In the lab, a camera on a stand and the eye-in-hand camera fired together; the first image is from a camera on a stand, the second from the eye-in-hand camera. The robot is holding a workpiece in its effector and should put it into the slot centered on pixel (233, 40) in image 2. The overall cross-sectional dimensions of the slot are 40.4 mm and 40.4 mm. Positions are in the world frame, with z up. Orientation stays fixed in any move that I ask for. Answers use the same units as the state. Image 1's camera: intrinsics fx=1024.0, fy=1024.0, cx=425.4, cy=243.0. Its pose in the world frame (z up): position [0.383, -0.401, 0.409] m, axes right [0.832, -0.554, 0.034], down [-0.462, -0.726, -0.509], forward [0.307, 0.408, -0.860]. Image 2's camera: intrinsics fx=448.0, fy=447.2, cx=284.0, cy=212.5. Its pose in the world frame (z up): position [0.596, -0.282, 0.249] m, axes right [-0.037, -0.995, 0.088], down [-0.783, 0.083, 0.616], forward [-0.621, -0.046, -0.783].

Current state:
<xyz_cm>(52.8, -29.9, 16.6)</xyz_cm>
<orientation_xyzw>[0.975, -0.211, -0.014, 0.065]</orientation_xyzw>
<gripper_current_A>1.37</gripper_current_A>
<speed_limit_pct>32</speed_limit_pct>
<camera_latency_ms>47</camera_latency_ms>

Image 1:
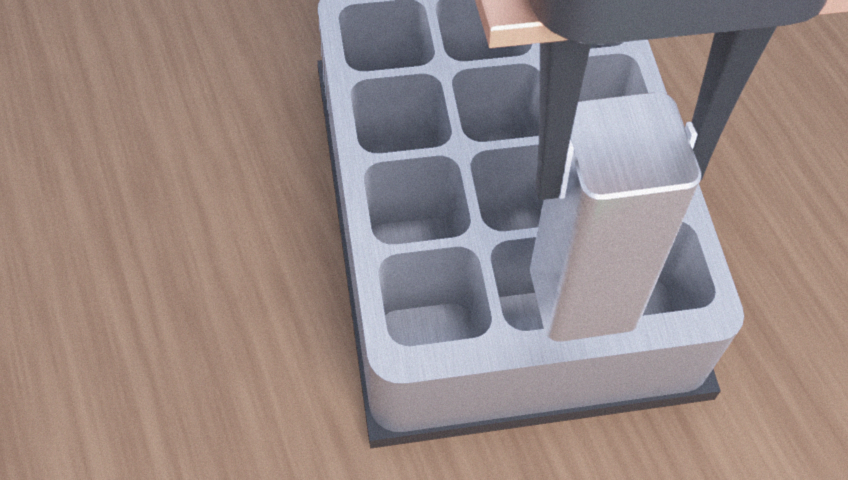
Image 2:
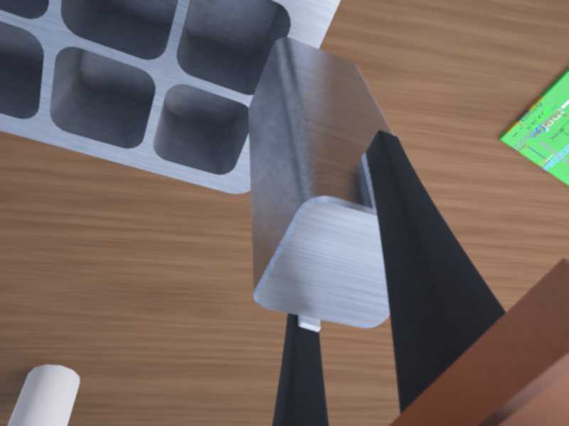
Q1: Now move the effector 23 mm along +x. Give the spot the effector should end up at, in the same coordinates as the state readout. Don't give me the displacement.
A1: (55.1, -29.9, 16.6)
